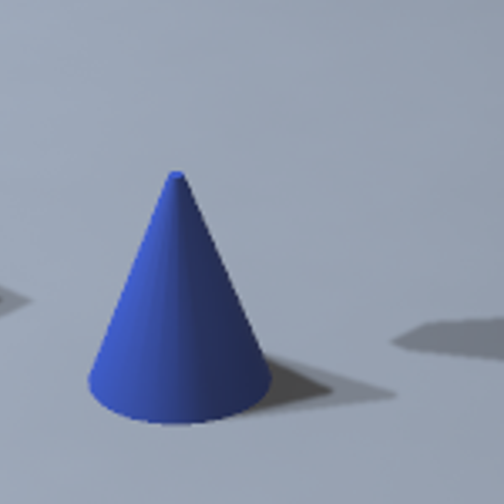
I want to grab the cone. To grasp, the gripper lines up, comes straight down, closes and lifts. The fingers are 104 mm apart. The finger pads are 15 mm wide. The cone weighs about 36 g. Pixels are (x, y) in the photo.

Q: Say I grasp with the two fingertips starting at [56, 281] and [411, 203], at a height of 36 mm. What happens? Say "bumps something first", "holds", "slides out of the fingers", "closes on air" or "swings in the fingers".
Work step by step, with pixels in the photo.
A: Way in: clear.
The fingers overlap it by 23 mm from their tips.
Width at the pads: 21 mm
Once gripped, the pads press on it about 20° from head-on.
Weight: about 36 g
Center of mass: [179, 324], 1 mm horizontally from the middle of where it's gripped
The pads can hold that.
Answer: holds
